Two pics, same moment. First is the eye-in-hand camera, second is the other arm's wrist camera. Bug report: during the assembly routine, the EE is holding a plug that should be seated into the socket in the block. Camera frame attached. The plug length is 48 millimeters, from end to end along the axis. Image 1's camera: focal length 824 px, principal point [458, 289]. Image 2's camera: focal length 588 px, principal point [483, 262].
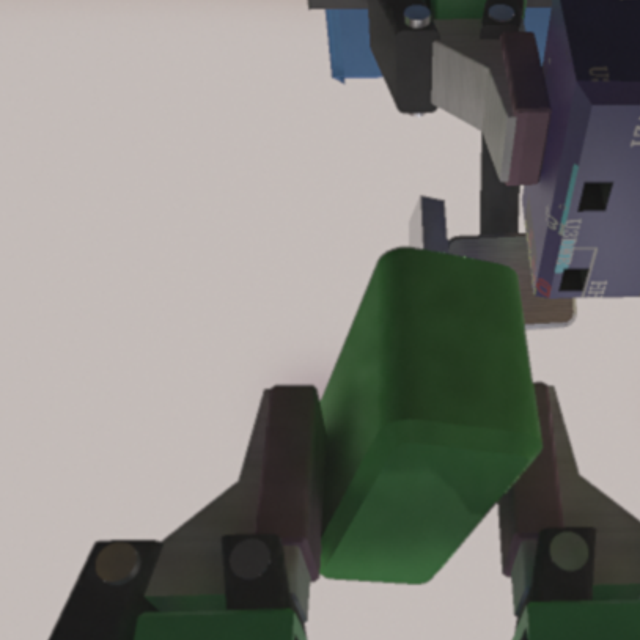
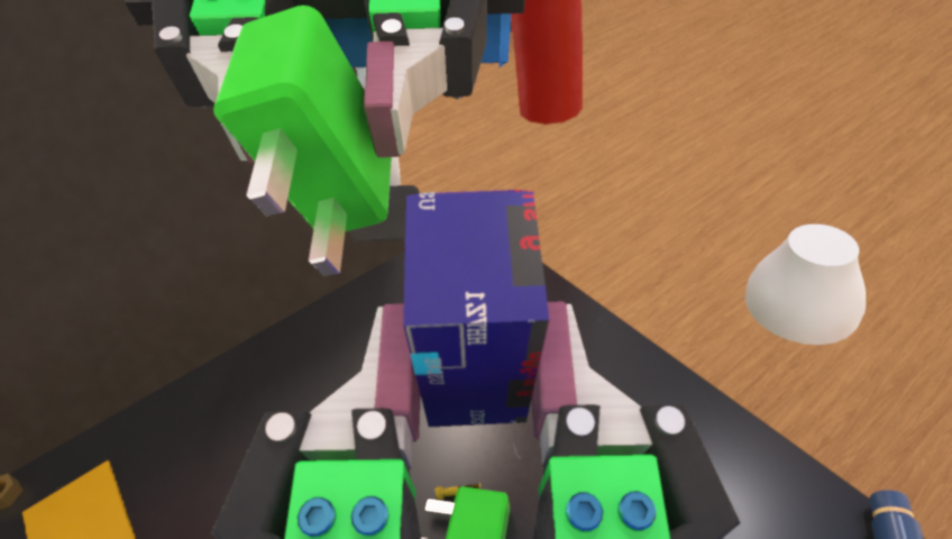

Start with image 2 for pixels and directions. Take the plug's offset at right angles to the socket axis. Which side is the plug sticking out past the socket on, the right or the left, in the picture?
left

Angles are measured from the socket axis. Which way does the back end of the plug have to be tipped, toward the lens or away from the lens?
Toward the lens

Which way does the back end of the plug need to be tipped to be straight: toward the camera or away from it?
The back end needs to be tipped toward the camera.
